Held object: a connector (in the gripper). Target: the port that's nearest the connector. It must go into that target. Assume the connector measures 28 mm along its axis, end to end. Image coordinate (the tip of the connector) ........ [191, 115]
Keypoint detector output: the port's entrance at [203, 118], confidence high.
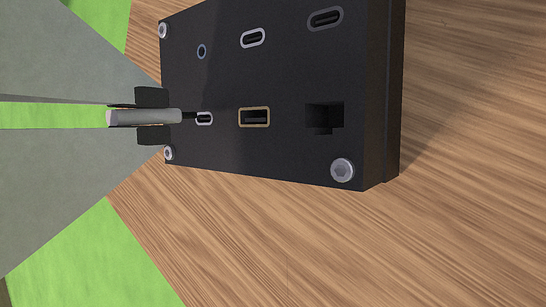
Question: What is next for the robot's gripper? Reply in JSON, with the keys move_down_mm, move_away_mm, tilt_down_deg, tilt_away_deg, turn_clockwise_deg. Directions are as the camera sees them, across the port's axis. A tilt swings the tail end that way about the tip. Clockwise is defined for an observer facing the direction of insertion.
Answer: {"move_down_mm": 1.2, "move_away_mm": 0.0, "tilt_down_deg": -3, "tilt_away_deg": -4, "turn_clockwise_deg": 0}
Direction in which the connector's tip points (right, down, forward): [0.67, -0.13, 0.73]
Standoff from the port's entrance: 5.8 mm
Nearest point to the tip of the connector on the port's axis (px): [191, 118]
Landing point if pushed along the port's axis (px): [203, 115]
